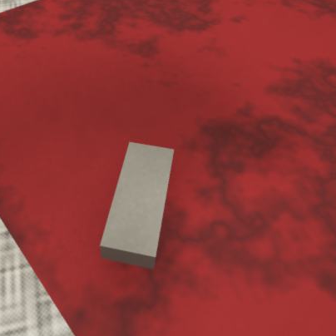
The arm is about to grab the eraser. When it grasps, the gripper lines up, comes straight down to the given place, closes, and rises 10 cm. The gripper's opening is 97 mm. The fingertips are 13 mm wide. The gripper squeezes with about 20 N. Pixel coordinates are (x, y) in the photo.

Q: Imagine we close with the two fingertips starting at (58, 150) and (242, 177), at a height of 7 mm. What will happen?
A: It's held firmly, and lifts cleanly.
